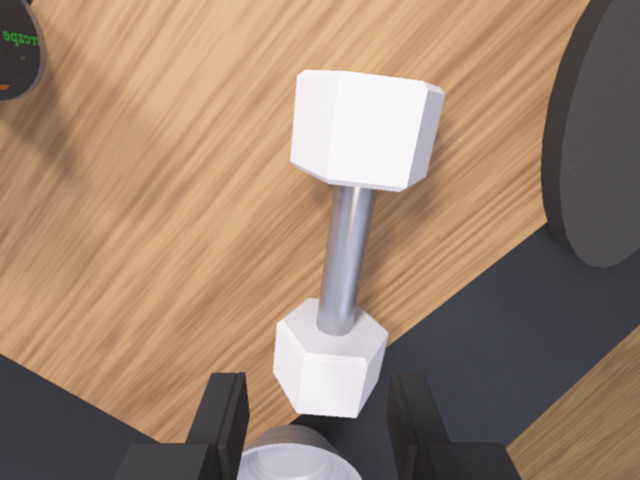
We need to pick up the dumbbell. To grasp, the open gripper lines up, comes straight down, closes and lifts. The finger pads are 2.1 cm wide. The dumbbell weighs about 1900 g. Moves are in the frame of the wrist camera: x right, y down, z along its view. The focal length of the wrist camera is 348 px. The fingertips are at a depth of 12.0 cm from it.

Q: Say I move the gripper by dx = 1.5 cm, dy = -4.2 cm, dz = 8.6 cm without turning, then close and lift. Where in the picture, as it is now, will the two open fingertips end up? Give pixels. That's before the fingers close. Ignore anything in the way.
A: (303, 259) and (383, 259)

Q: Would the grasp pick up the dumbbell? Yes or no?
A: No
